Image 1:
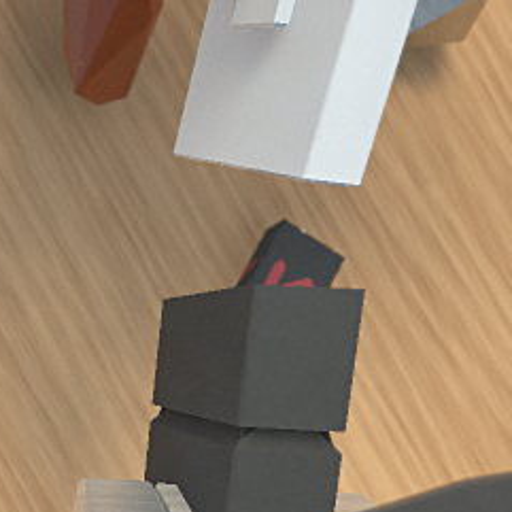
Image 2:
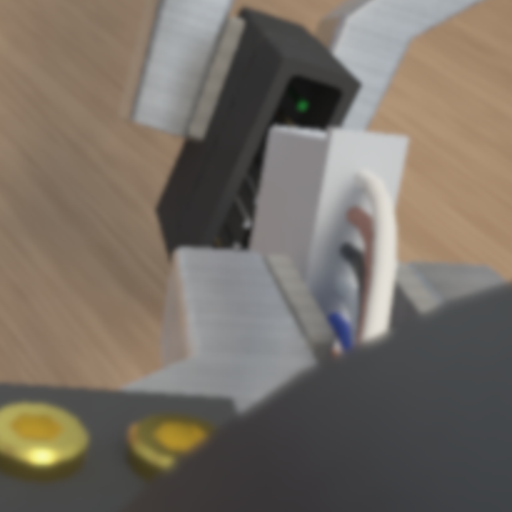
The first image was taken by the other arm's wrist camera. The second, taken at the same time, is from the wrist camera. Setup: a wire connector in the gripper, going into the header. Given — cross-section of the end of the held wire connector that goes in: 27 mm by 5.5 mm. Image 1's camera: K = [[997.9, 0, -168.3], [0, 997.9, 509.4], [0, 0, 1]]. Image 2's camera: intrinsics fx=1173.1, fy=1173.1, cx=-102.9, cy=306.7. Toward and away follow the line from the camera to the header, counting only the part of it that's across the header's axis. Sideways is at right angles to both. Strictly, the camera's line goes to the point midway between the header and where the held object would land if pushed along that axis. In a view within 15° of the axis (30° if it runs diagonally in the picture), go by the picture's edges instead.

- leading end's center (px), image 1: (254,170)
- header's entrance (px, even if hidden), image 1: (248,295)
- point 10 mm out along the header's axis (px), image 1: (261,188)
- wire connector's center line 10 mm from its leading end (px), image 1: (284,59)
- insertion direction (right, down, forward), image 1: [-0.05, 0.98, 0.17]
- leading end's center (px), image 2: (274,256)
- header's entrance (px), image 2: (265,194)
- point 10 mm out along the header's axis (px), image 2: (282,225)
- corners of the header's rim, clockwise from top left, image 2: (292,72), (345,89), (241,306), (192,290)
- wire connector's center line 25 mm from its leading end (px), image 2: (332,298)
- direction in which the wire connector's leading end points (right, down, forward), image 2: [0.12, -0.19, 0.98]
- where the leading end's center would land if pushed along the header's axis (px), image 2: (254,216)
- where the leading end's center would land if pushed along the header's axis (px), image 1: (239,296)

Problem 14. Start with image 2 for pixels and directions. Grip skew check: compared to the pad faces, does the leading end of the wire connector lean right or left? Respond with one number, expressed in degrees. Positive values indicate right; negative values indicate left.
3.3

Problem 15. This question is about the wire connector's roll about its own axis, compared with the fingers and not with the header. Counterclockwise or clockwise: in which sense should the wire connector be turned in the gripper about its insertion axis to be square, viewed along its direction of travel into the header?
Counterclockwise

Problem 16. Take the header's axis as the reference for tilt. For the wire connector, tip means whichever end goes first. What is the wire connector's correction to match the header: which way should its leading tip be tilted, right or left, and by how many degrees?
Right, 6.5 degrees

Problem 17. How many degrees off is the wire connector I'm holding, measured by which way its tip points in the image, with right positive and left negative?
-6.5°

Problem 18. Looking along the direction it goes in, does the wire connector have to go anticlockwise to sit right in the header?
No

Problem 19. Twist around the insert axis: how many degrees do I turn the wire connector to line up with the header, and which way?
11.8°, clockwise

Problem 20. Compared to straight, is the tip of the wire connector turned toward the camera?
No

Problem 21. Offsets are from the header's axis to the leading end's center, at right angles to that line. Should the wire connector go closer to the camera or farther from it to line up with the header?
Closer

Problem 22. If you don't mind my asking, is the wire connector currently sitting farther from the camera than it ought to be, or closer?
farther

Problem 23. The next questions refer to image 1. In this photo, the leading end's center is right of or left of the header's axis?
left

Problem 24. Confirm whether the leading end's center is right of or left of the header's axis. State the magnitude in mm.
left, 0.8 mm
